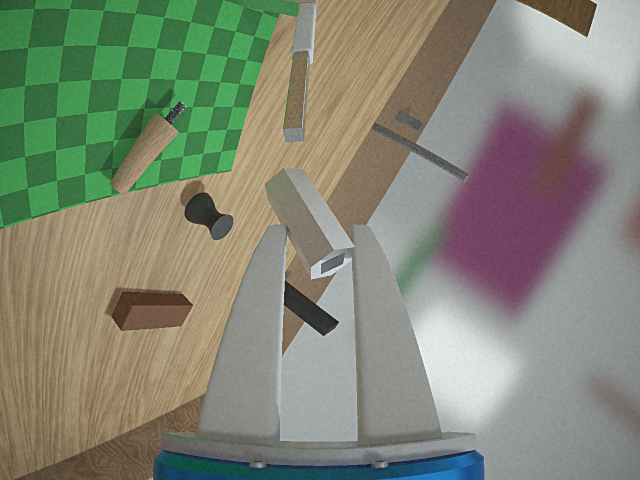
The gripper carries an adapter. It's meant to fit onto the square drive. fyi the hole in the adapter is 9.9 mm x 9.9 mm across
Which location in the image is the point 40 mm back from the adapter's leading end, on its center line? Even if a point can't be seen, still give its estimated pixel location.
(328, 255)
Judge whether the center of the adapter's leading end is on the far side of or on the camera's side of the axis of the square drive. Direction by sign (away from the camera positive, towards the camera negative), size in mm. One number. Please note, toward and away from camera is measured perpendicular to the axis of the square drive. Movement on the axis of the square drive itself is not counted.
2.9
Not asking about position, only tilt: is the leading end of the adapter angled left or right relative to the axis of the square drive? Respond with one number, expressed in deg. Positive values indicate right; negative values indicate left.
-28
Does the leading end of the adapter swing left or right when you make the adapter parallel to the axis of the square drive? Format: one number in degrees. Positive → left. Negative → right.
-28
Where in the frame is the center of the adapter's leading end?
(285, 184)
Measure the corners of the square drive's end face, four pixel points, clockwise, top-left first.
(282, 129), (302, 127), (304, 141), (285, 142)
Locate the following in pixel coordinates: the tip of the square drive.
(293, 135)
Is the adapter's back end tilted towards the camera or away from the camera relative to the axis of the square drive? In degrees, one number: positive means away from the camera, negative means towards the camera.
-9
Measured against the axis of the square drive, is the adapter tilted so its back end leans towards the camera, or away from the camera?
towards
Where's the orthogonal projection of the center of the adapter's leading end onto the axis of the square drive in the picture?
(289, 180)
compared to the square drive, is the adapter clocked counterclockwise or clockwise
clockwise
